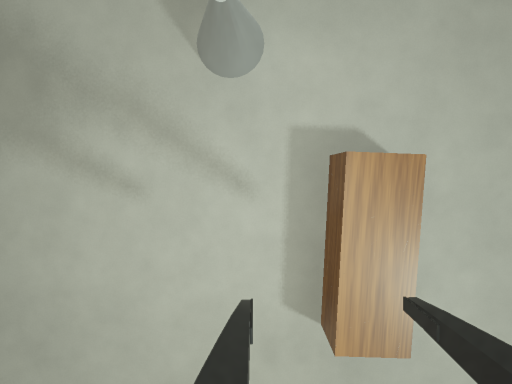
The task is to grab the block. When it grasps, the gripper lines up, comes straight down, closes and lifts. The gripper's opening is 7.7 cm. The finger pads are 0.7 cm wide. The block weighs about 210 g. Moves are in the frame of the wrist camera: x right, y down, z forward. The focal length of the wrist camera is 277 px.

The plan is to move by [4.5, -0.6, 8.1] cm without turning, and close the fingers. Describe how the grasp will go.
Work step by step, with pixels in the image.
Open fingertips: [310, 256] and [405, 255]
Their height above the table: 1.8 cm
Way in: clear.
The fingers overlap it by 2.5 cm from their tips.
Width at the pads: 5.5 cm
Once gripped, the pads press on it head-on.
Weight: about 210 g
Center of mass: [367, 249], 0.7 cm horizontally from the middle of where it's gripped
The pads can hold that.
Answer: It's held firmly, and lifts cleanly.

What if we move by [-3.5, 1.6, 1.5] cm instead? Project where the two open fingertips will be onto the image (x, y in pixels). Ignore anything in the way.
[191, 321] and [326, 319]

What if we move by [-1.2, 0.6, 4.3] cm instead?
[236, 287] and [351, 285]
